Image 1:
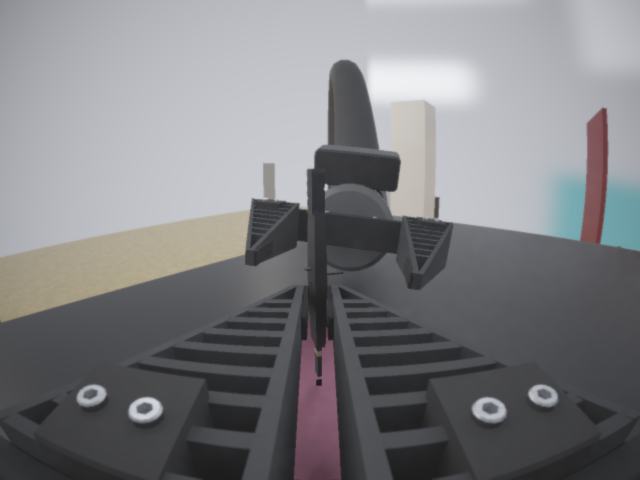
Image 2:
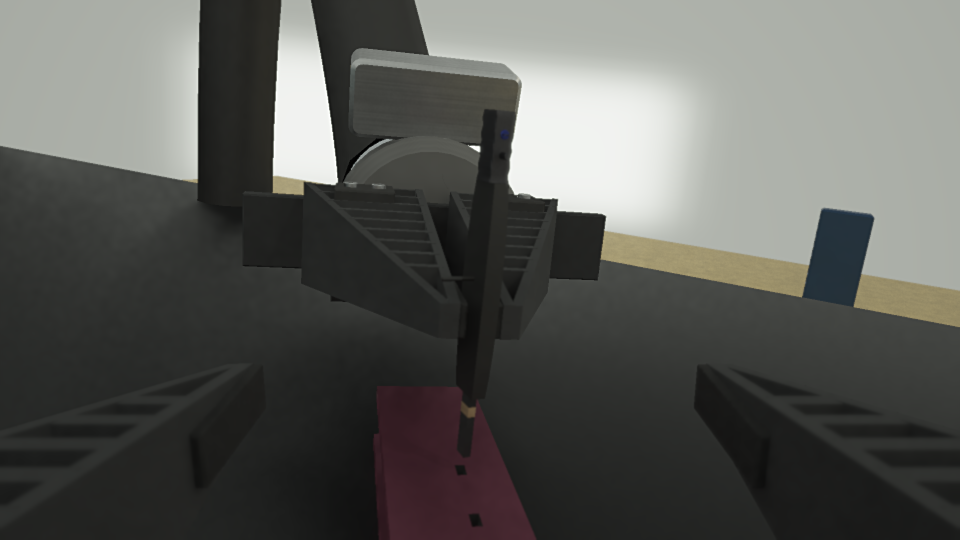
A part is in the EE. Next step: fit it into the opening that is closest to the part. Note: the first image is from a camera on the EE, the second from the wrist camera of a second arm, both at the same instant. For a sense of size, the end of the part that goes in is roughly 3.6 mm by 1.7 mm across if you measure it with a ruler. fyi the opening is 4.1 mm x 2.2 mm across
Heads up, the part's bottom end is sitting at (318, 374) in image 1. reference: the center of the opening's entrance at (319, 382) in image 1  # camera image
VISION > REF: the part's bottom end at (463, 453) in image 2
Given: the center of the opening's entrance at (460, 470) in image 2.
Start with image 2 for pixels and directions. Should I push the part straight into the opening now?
No. Twist the part 15 degrees clockwise, as seen from its top. Then push it straight in.
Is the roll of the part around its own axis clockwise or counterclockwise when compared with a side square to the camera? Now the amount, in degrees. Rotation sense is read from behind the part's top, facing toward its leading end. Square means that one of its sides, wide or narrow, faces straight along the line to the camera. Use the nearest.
Counterclockwise, 27 degrees
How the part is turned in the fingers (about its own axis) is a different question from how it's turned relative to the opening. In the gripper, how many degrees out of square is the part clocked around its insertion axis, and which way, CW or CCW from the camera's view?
15° CCW
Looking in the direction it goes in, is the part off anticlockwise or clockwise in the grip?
anticlockwise
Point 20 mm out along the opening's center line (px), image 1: (318, 338)
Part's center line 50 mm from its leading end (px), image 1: (316, 241)
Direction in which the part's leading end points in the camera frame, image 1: [0.01, 0.97, 0.23]
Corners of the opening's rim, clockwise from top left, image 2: (454, 465), (464, 465), (467, 475), (457, 475)
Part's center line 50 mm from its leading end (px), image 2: (487, 225)
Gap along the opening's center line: 4.1 mm
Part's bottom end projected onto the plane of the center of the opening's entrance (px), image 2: (461, 470)
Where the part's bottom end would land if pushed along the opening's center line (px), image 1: (318, 382)
